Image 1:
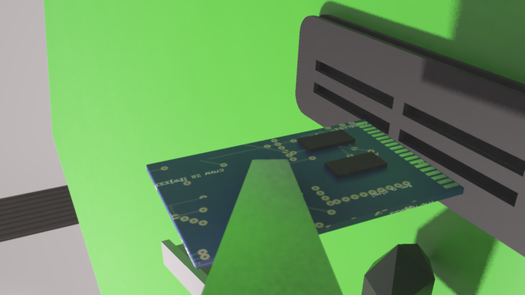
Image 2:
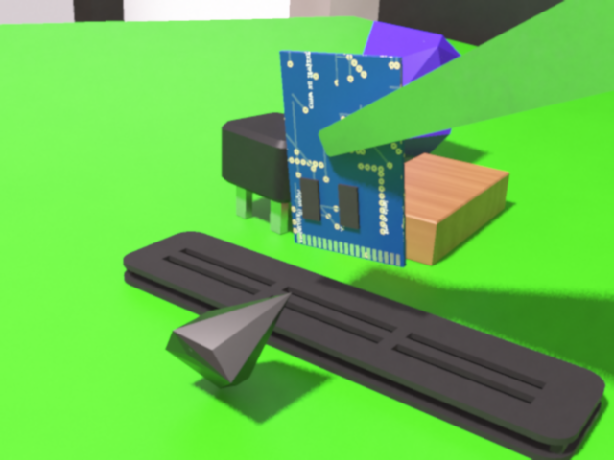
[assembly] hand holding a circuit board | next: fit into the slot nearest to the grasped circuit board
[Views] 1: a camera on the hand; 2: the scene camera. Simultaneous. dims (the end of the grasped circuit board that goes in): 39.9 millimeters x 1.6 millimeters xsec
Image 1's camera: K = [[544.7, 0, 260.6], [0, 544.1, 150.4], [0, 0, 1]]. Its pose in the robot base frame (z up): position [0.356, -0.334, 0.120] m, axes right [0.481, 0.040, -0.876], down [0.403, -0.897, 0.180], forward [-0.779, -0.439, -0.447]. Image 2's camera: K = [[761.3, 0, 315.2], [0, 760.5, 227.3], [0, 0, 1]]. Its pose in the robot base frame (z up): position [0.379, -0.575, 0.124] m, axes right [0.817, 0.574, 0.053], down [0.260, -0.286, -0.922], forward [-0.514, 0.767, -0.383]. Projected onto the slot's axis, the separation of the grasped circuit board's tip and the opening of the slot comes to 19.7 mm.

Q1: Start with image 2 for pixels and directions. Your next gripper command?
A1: Swing the circuit board's tail end 7 degrees right, pivoting on its tip. Shift the circuit board 2.1 mm left and 1.1 mm away from the camera. Then slide it straight in.
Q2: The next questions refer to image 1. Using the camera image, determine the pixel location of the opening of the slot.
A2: (457, 135)
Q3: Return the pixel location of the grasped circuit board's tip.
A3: (408, 152)
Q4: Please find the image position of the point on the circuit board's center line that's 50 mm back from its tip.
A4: (217, 197)
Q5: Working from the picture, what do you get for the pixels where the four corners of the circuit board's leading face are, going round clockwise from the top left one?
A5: (364, 119), (464, 187), (463, 193), (364, 124)
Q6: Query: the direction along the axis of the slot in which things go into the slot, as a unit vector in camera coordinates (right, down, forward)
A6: [0.88, -0.18, 0.45]
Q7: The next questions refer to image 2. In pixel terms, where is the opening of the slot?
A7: (337, 308)
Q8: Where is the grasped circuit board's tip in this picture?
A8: (348, 254)
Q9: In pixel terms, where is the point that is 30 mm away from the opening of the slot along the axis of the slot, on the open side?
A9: (343, 221)
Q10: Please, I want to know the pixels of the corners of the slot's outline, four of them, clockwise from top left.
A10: (280, 290), (288, 286), (398, 327), (391, 332)
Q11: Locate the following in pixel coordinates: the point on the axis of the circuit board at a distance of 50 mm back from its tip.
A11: (339, 93)
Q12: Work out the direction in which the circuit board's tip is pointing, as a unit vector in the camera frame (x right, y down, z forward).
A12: [0.06, 0.92, 0.38]
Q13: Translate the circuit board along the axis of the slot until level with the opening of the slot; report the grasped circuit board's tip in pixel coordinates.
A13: (343, 310)
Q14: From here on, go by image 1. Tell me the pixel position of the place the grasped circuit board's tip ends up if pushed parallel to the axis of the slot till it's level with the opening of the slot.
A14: (464, 138)
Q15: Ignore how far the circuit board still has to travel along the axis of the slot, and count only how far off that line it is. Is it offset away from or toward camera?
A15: Toward
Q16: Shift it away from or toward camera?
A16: Away
